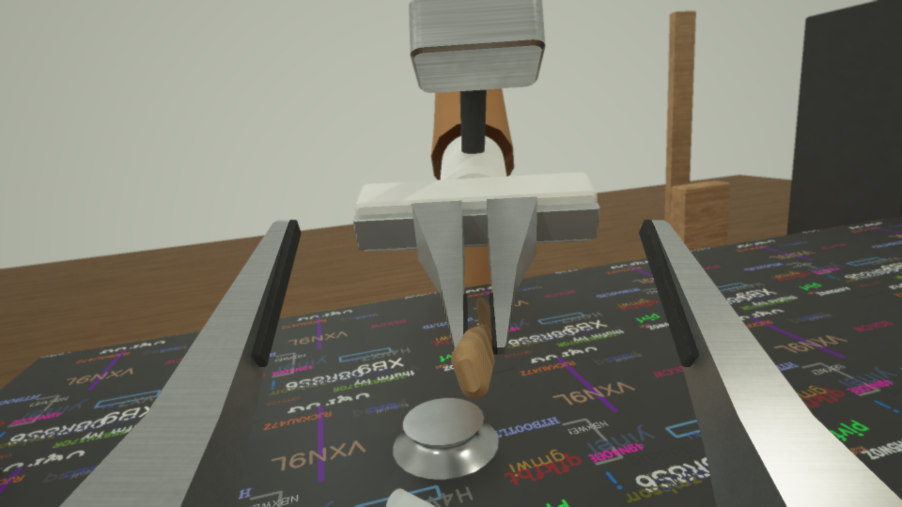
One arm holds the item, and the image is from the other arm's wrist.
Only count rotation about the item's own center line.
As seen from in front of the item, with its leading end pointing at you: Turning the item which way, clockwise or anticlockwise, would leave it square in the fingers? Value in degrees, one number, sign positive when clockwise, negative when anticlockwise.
17
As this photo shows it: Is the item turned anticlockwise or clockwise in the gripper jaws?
anticlockwise
